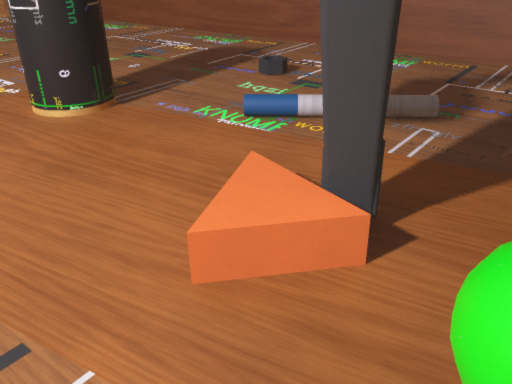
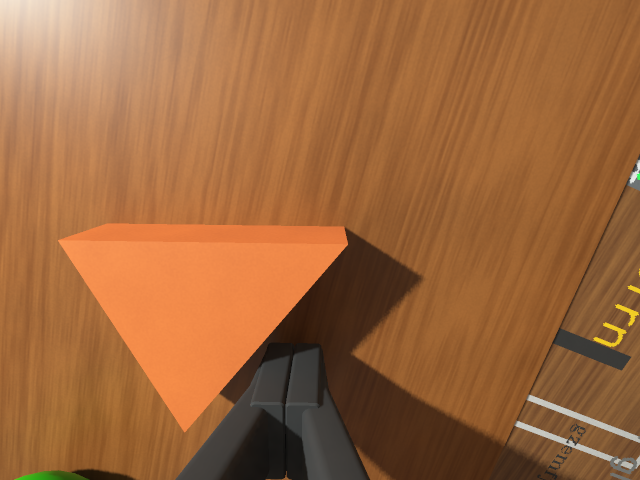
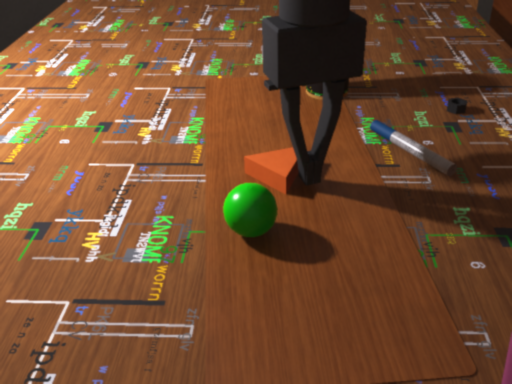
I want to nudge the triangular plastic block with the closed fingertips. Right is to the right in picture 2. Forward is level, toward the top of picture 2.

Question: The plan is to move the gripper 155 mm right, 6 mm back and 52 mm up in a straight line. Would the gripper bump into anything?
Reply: No.
